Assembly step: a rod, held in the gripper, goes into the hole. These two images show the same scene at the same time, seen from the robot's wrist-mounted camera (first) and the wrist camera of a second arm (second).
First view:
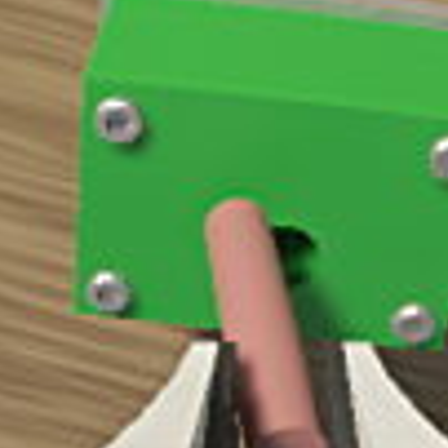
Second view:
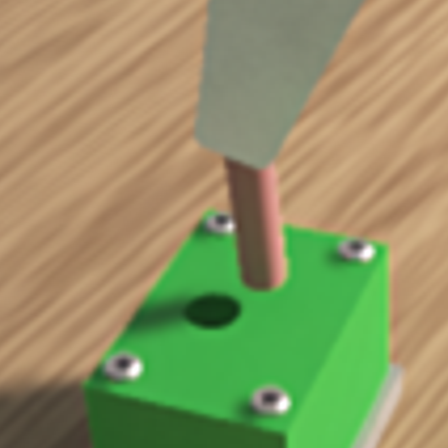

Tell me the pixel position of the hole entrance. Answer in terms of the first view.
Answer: (282, 257)
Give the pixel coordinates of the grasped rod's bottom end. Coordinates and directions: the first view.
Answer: (237, 227)
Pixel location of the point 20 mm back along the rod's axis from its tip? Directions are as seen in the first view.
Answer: (255, 309)
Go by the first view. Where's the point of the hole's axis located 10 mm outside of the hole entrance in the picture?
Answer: (282, 296)
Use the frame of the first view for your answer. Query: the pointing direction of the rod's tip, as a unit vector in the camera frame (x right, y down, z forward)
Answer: [-0.15, -0.56, 0.82]
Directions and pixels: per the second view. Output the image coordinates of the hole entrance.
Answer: (212, 310)
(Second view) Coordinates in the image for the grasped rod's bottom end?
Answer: (262, 274)
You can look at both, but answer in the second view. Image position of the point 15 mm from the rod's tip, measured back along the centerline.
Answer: (256, 219)
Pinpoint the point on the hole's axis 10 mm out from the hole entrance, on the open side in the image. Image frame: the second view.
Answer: (209, 270)
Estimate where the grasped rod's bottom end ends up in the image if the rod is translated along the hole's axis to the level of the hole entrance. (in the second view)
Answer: (263, 295)
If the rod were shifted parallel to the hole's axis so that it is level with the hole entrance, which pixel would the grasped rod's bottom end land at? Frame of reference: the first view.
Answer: (238, 208)
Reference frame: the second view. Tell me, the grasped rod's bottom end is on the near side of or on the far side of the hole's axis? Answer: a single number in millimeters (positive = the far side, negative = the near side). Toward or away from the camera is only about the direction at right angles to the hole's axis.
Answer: 3
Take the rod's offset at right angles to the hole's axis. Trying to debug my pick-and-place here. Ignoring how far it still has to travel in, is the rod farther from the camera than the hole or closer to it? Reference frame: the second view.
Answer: Farther
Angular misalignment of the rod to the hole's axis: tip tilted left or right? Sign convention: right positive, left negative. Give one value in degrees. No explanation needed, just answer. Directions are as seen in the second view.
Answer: 2
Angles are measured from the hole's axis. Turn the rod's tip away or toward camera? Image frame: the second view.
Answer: toward
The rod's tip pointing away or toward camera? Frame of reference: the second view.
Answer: away
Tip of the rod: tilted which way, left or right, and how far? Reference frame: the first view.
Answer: 8° to the left
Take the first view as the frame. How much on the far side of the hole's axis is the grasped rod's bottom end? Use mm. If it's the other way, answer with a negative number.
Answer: -8
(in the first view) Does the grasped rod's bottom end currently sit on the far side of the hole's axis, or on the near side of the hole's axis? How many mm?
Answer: 8 mm to the near side
